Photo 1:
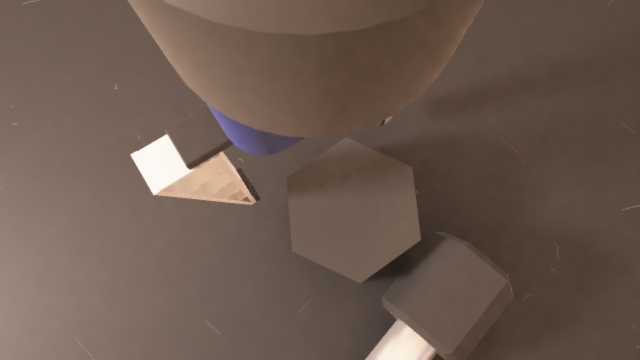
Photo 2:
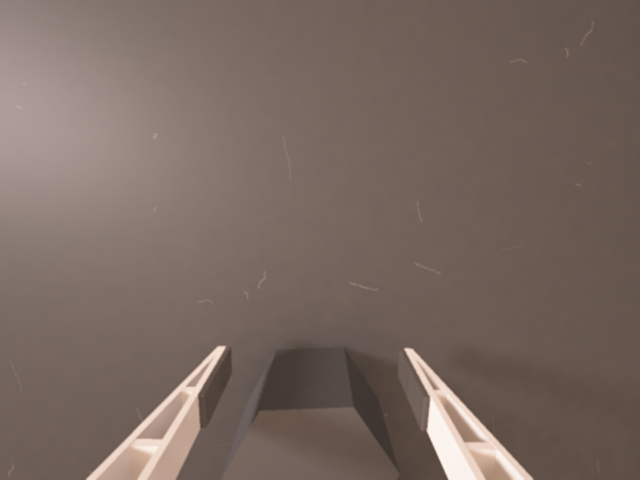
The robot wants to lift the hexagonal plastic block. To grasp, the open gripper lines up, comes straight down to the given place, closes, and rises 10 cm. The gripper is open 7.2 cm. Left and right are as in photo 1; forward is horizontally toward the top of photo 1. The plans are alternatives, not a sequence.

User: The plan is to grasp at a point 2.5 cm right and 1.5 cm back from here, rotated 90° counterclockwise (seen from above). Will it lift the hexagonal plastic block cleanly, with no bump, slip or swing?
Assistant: No

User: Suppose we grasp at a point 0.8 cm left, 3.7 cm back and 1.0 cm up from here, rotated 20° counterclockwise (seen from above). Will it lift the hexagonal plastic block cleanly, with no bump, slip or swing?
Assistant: No.

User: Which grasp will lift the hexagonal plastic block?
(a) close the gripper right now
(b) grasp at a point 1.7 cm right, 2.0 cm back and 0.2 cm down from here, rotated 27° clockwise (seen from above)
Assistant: (b)
